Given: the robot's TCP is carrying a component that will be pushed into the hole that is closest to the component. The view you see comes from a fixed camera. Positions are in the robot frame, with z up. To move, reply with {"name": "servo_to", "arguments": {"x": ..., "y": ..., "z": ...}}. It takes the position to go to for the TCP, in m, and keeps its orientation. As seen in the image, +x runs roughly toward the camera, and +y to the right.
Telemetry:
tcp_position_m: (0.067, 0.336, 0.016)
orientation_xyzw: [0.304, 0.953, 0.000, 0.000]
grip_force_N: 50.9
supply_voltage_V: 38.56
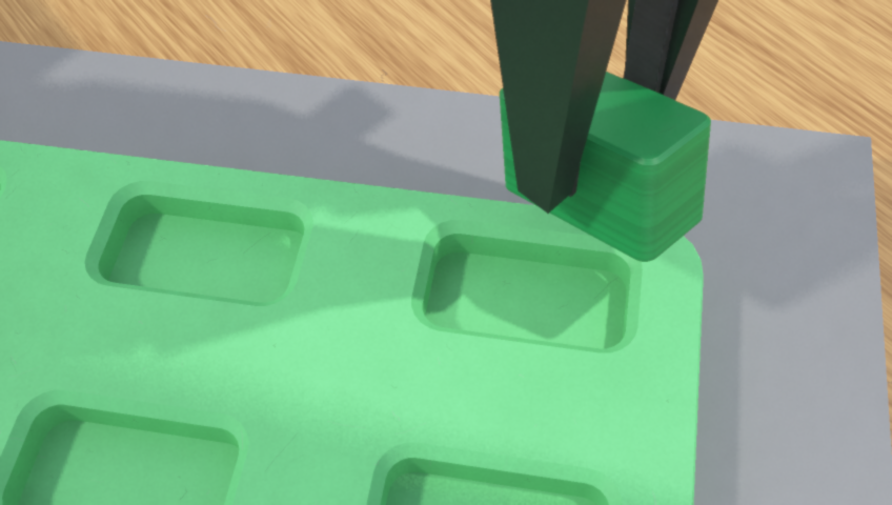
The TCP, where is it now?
(0.067, 0.336, 0.016)
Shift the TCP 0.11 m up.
{"name": "servo_to", "arguments": {"x": 0.067, "y": 0.336, "z": 0.126}}
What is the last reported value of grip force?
50.9 N
